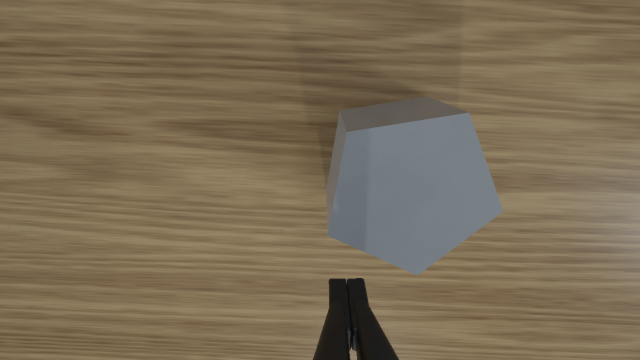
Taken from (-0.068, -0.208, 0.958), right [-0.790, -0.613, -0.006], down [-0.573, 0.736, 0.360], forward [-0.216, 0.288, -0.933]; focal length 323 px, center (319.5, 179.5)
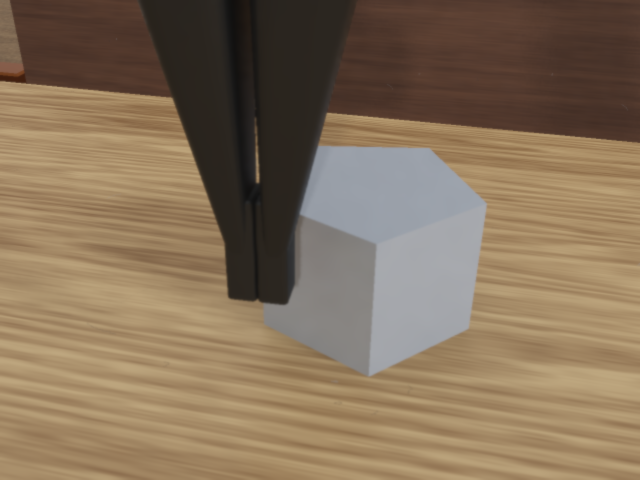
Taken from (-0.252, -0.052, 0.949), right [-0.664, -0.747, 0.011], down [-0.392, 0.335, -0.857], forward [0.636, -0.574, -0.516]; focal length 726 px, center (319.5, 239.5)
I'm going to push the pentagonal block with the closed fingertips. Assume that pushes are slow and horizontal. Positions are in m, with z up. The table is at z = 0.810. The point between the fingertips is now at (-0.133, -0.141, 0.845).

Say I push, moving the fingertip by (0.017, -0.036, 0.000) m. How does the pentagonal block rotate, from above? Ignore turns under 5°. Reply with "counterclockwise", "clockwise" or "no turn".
clockwise

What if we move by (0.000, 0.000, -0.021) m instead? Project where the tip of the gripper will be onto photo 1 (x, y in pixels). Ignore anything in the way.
(343, 258)
